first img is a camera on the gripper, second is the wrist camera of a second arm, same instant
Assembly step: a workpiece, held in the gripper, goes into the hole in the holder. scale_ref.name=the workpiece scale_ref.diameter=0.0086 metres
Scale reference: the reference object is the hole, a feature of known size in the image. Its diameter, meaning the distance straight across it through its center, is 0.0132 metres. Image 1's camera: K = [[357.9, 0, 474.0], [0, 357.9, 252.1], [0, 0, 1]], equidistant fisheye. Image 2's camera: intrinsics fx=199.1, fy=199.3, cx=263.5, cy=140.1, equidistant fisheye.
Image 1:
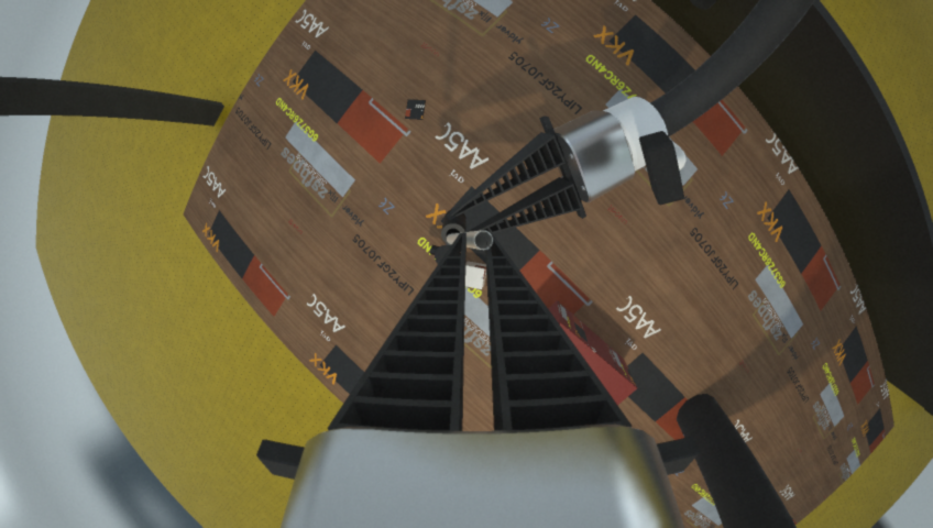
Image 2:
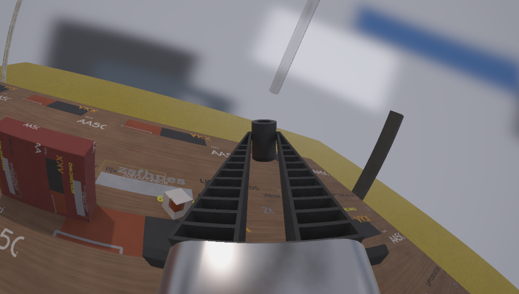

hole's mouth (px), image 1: (453, 234)
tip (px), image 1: (451, 239)
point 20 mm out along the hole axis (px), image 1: (452, 245)
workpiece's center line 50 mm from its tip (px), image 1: (458, 239)
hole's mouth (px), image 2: (264, 121)
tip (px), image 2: (273, 91)
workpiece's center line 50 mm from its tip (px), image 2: (297, 37)
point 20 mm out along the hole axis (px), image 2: (264, 98)
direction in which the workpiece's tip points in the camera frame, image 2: [-0.34, 0.76, 0.56]
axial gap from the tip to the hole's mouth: 26 mm
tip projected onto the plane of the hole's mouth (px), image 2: (273, 122)
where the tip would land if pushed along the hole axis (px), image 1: (453, 225)
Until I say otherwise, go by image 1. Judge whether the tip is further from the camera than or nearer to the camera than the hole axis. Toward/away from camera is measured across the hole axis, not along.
nearer
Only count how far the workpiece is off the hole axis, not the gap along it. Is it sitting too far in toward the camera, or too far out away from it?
Too far in toward the camera
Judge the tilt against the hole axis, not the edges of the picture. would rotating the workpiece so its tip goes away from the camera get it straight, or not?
no
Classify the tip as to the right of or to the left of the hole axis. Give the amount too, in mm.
left, 1 mm
